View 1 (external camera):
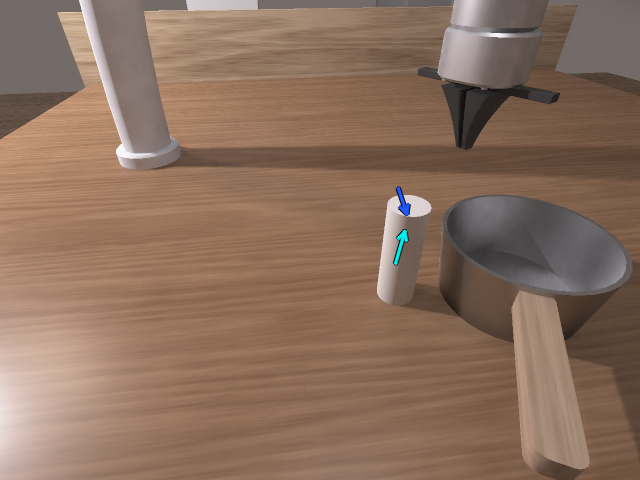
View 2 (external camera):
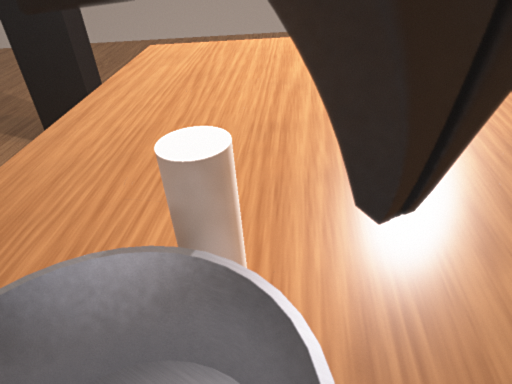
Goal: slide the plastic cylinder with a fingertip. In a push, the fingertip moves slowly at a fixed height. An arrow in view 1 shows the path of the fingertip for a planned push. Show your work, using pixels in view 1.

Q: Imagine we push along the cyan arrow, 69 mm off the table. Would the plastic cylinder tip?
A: Center of mass: (401, 252)
Path: (395, 263) to (404, 231)
The push is 69 mm up, and the edge of the base is 16 mm past the center of mass.
Tipping takes table friction over about 0.2, and most tables have more.
Answer: Yes
